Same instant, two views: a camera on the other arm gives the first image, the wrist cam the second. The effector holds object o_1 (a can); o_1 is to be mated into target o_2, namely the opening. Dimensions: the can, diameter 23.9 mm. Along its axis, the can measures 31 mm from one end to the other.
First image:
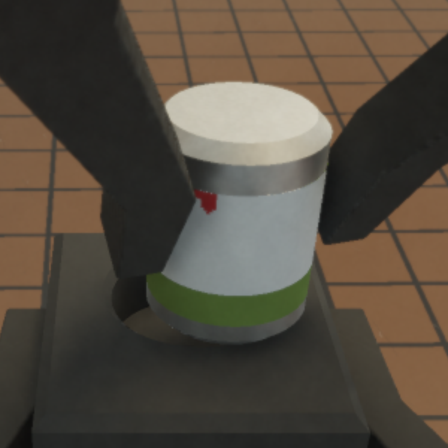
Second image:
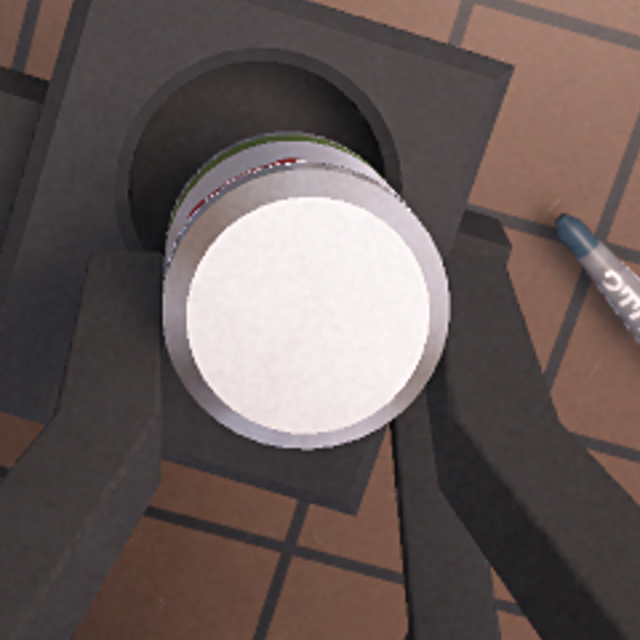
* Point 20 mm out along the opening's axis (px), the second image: x=268, y=226

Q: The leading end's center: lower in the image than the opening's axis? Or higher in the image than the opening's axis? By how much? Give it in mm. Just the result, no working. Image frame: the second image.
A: Lower, 5.5 mm

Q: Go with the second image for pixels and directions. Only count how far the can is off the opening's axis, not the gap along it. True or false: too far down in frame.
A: True
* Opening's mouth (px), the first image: x=194, y=290
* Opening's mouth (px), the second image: x=257, y=192
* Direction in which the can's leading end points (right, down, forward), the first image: [0.00, 0.80, 0.60]
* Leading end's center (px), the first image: x=224, y=304
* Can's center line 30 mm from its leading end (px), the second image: x=306, y=314
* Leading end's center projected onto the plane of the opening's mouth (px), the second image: x=283, y=246
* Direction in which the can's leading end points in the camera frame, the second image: [0.01, -0.22, 0.98]
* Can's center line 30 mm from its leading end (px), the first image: x=240, y=117
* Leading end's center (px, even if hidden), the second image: x=283, y=247

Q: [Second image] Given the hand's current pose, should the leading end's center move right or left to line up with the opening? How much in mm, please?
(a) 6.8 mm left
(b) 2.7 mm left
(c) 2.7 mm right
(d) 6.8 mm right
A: b

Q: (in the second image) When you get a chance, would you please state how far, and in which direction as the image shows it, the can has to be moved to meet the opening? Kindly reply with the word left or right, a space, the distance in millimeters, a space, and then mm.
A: left 2.7 mm
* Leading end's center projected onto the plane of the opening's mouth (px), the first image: x=224, y=306

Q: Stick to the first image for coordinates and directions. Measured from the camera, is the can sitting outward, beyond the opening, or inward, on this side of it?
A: Inward

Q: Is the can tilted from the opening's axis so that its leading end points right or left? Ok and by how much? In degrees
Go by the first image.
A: 0°

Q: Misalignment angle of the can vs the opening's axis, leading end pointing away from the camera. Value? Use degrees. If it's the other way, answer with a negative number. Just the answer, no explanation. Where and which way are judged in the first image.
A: 0
